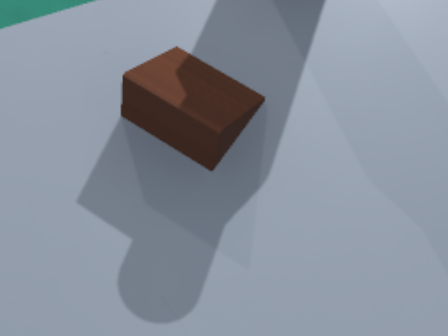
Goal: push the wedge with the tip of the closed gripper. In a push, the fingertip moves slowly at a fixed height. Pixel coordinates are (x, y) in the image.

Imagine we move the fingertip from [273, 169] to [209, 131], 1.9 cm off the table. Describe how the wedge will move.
It slides, and turns clockwise by about 5° (seen from above).
